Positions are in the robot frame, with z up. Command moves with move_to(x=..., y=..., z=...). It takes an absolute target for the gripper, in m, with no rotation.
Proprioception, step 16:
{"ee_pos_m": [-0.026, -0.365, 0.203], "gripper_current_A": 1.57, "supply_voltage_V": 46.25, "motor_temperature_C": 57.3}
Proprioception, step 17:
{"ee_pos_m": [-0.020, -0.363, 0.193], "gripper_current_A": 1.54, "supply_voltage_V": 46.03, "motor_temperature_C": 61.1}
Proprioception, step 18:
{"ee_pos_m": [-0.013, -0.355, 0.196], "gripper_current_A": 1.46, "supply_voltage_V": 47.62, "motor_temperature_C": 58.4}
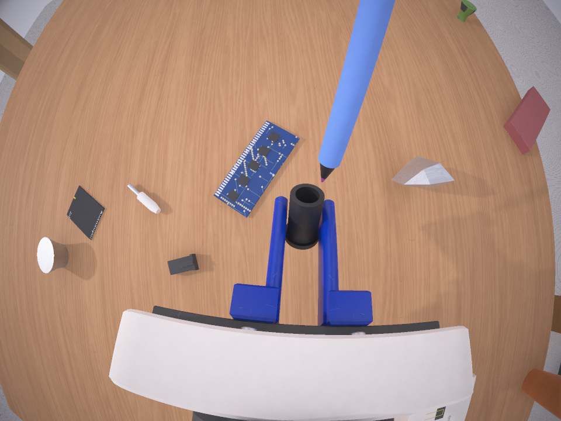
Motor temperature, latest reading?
58.4 C
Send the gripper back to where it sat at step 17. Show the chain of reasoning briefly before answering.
Now at [-0.013, -0.355, 0.196]
Move by [-0.007, -0.008, -0.003]
x: -0.013 - 0.007 = -0.020
y: -0.355 - 0.008 = -0.363
z: 0.196 - 0.003 = 0.193
Final answer: move_to(x=-0.020, y=-0.363, z=0.193)
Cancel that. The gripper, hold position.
move_to(x=-0.013, y=-0.355, z=0.196)
